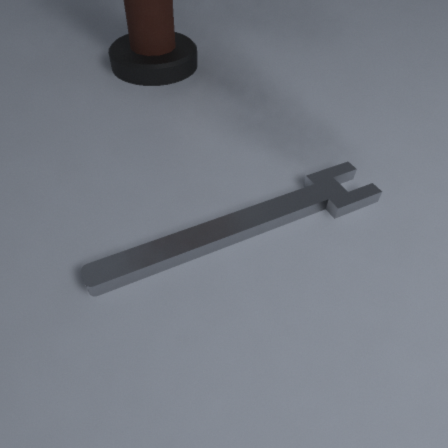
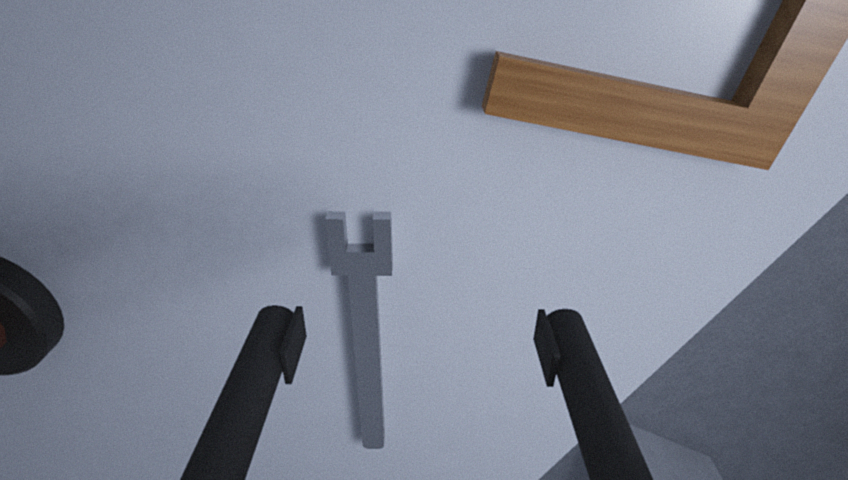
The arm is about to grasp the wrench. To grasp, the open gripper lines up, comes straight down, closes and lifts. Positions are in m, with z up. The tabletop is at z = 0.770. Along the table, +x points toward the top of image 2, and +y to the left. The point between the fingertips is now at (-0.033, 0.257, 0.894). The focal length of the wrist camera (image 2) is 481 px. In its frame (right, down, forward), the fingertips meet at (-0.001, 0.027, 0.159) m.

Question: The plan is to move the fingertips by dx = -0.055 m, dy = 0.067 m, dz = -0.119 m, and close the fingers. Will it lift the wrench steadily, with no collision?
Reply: No

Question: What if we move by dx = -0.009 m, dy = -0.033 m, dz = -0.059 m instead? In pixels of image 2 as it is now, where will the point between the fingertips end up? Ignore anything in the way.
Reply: (495, 252)

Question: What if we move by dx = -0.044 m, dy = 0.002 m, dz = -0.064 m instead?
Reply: (418, 305)
